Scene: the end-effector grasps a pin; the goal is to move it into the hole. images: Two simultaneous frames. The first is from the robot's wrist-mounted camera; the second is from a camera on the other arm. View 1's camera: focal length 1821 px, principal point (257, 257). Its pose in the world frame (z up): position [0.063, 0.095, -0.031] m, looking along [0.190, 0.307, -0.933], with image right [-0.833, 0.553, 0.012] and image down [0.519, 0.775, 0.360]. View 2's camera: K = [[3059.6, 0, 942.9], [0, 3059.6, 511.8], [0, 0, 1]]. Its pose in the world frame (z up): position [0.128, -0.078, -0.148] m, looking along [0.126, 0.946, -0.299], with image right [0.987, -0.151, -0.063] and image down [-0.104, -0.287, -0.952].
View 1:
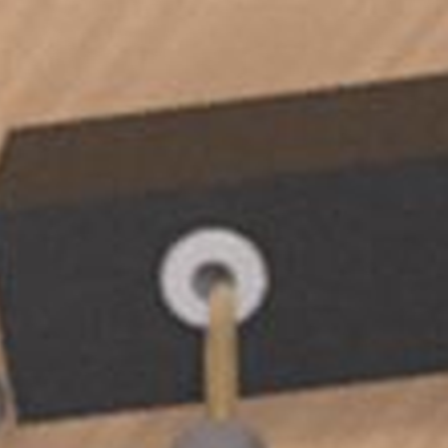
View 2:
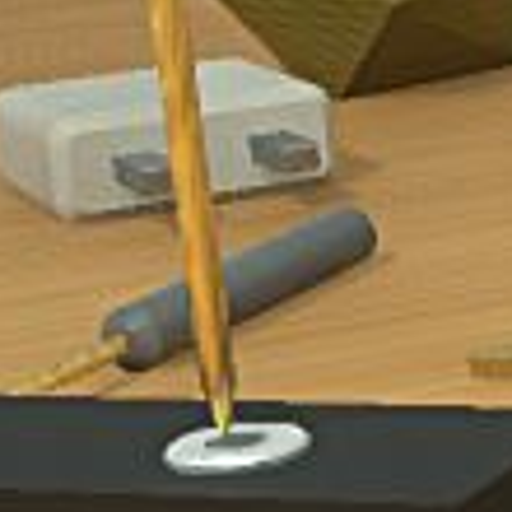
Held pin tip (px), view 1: (223, 283)
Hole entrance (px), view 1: (213, 281)
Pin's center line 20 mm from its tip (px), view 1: (221, 362)
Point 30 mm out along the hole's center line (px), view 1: (210, 406)
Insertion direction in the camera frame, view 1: [-0.01, -0.36, 0.93]
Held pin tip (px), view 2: (225, 434)
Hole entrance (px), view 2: (237, 440)
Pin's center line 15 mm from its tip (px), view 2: (199, 243)
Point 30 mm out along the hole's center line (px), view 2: (183, 49)
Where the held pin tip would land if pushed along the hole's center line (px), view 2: (226, 439)
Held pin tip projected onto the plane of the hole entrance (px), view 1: (223, 281)

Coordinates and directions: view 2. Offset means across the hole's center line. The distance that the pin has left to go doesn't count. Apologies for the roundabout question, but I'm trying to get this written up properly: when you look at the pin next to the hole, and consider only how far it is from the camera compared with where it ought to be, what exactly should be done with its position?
Move it closer to the camera

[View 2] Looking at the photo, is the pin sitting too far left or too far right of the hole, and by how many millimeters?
Too far left, 1 mm

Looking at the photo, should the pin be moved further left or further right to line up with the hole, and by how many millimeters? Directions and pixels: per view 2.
Further right, 1 mm

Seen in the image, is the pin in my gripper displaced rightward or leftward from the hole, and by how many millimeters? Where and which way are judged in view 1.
Rightward, 1 mm
